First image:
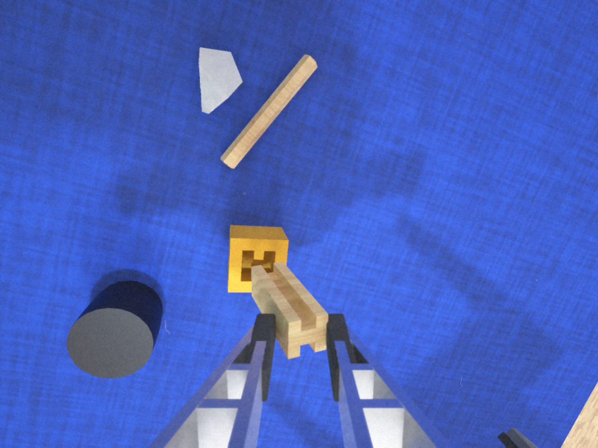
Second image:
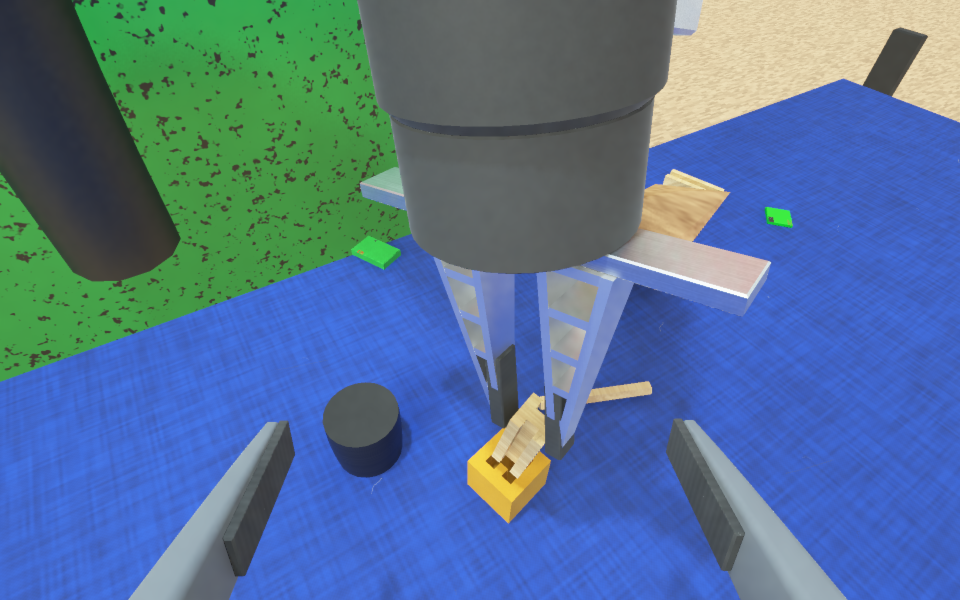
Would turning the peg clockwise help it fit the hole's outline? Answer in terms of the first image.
Yes.
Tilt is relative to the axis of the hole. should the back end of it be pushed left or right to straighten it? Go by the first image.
left
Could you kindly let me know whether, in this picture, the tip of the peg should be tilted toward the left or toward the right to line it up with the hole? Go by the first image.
The tip should be tilted toward the right.
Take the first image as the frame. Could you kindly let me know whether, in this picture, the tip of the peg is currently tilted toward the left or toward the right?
The tip is tilted toward the left.
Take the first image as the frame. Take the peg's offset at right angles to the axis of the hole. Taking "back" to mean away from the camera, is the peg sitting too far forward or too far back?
too far back
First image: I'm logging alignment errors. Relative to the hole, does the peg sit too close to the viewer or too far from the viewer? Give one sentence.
It sits too far from the viewer.
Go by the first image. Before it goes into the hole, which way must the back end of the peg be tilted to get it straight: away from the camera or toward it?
The back end must be tilted 7° toward the camera.
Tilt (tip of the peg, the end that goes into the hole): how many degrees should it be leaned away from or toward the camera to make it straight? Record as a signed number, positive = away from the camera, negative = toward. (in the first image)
7°
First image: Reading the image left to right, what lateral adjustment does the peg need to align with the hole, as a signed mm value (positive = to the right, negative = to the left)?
-3 mm
